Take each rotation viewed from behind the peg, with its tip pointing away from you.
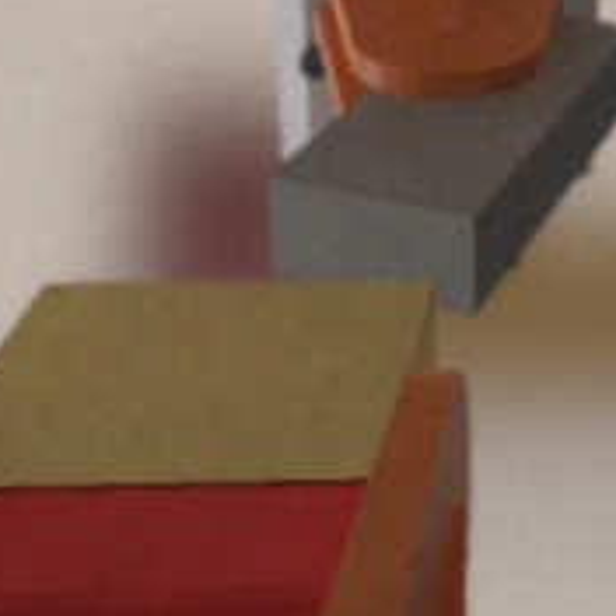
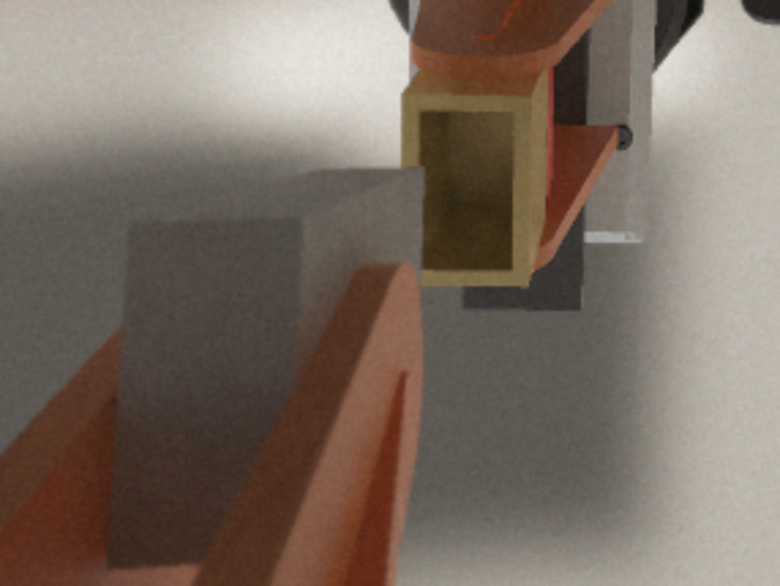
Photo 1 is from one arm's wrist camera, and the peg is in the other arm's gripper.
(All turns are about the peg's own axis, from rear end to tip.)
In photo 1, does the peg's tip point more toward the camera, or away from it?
toward
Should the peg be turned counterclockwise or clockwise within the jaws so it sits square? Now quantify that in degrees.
0°
